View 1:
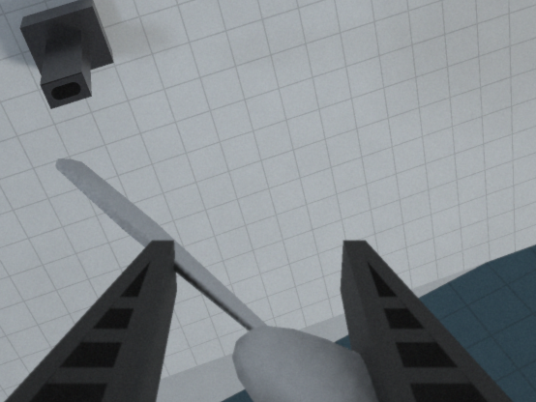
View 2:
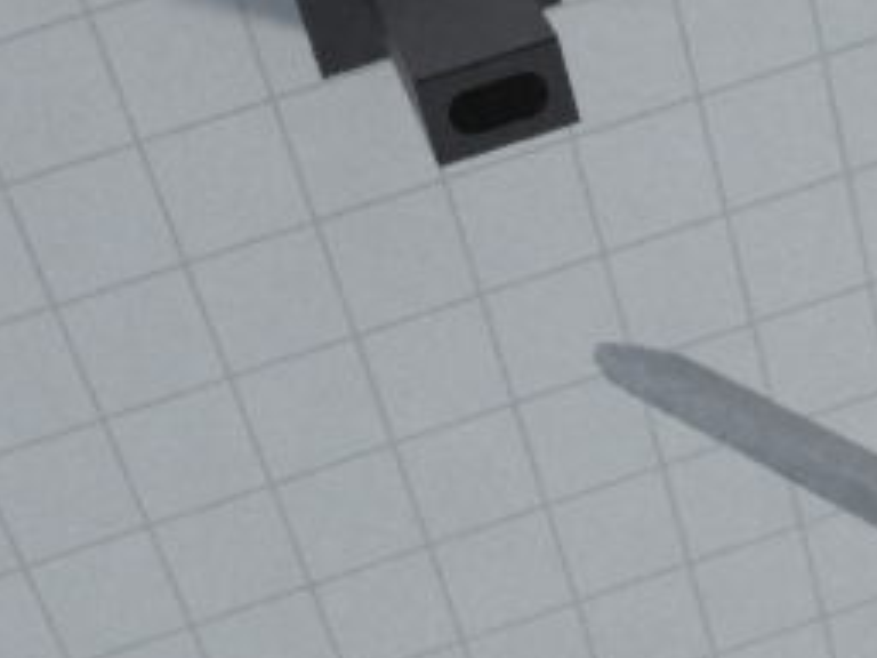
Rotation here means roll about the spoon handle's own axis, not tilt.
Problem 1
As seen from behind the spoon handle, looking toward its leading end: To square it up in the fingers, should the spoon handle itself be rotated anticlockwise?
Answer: Yes
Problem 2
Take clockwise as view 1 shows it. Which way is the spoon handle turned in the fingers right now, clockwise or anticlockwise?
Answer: Clockwise
